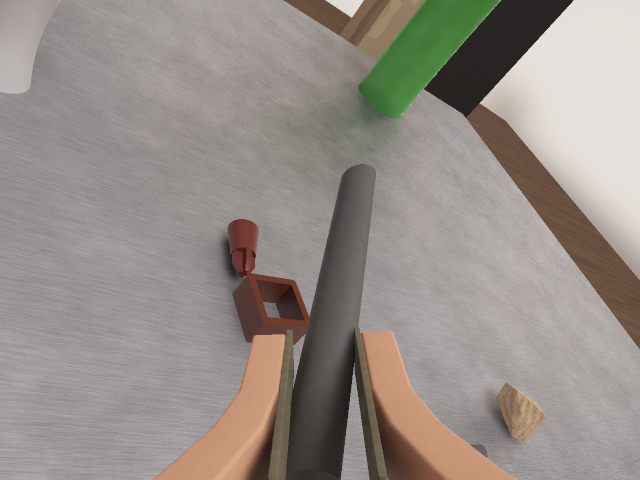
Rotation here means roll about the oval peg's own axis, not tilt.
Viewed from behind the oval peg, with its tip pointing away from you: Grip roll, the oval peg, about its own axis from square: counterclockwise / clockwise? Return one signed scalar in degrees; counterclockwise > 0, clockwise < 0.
31
